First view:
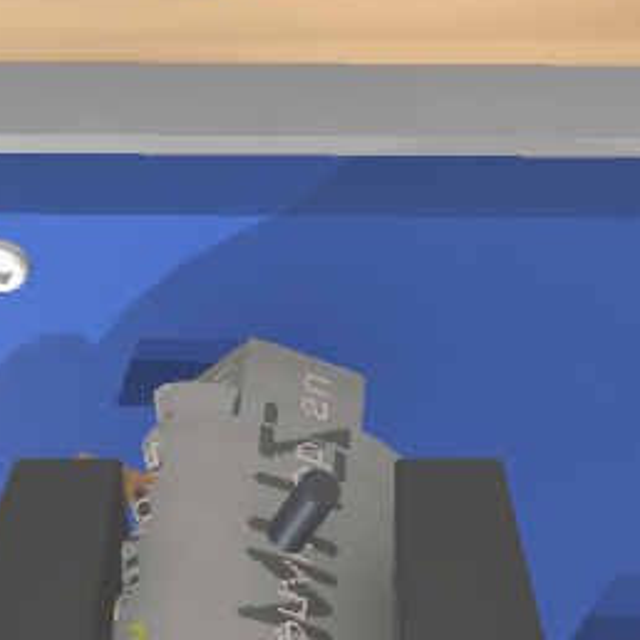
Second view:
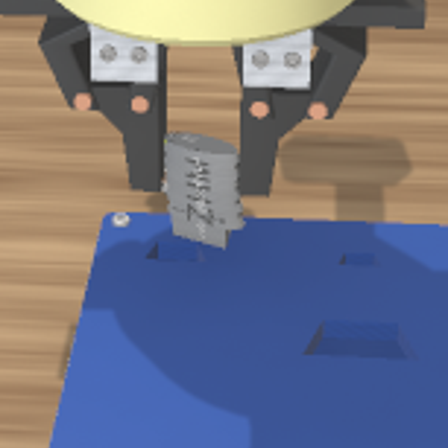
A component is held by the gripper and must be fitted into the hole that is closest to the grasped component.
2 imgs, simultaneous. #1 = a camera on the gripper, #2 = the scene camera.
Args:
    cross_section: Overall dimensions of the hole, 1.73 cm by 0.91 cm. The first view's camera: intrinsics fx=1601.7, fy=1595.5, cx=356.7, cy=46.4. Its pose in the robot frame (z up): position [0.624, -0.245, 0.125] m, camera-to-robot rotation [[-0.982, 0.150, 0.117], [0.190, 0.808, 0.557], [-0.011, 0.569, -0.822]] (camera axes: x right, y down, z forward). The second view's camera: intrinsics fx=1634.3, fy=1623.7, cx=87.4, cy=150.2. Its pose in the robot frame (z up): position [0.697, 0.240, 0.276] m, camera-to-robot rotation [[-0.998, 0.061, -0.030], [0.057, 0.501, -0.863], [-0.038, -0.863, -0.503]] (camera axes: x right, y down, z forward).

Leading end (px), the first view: [289, 383]
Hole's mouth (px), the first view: [203, 373]
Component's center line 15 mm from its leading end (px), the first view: [272, 522]
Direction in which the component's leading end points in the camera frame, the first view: [0.06, -0.60, 0.80]
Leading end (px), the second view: [206, 233]
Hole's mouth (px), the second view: [176, 251]
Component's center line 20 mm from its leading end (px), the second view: [202, 174]
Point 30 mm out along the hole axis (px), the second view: [175, 159]
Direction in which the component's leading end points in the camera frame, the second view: [0.09, 0.84, 0.53]
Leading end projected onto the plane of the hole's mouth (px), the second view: [206, 246]
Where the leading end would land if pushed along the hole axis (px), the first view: [291, 349]

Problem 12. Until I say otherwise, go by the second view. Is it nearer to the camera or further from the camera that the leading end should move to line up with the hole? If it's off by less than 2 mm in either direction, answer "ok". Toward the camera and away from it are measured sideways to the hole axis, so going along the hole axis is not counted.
Nearer

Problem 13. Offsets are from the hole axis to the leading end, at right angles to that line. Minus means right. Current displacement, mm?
-8.6 mm

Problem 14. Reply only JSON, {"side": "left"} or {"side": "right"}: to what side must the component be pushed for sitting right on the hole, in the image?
{"side": "left"}

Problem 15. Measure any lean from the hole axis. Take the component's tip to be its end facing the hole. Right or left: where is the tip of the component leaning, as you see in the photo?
right

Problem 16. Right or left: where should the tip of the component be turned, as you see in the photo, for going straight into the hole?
left

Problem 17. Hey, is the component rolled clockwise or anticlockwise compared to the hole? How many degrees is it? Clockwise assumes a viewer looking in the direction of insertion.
24 degrees clockwise

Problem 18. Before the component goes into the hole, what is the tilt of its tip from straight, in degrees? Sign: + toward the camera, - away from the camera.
-2°

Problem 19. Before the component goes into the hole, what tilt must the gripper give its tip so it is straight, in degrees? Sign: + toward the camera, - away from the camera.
+2°

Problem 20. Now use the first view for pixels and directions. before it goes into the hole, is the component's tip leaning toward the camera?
yes
